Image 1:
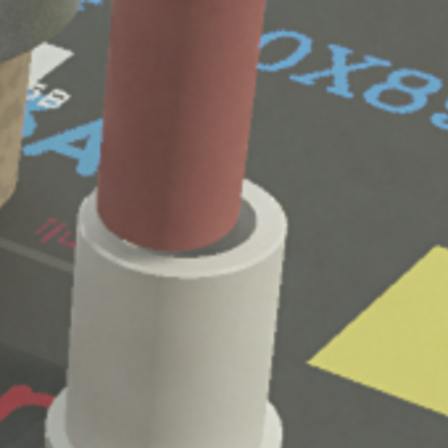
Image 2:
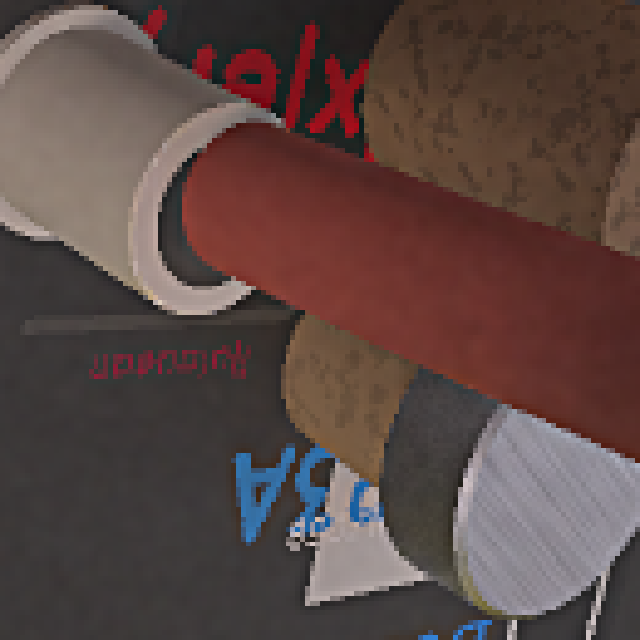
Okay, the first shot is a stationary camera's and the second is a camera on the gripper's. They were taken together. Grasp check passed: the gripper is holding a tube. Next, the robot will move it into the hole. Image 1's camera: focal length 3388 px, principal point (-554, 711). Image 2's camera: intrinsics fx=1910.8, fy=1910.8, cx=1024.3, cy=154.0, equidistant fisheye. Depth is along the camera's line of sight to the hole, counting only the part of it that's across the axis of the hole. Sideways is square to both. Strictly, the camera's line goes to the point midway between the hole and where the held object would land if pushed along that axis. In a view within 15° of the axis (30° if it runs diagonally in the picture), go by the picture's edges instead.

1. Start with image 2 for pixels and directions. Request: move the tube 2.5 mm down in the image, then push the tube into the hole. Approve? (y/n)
No. Swing the tube's back end 3.7 degrees down in the image and 5.9 degrees farther from the camera, pivoting on its tip. Then make that move, and slide it straight in.
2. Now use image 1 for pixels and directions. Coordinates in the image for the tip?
(167, 205)
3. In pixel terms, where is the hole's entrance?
(181, 217)
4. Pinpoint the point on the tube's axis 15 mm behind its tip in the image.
(179, 89)
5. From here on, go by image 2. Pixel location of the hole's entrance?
(220, 212)
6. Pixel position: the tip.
(245, 197)
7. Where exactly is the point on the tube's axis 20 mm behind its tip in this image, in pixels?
(373, 251)
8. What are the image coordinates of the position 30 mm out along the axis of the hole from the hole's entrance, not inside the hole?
(427, 329)
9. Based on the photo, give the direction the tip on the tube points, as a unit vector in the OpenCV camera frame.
[-0.84, -0.22, 0.50]
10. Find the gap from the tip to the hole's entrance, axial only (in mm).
2.6
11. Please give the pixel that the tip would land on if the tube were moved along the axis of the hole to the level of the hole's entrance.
(229, 188)
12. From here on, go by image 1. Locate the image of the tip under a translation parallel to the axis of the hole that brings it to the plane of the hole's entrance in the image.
(165, 227)
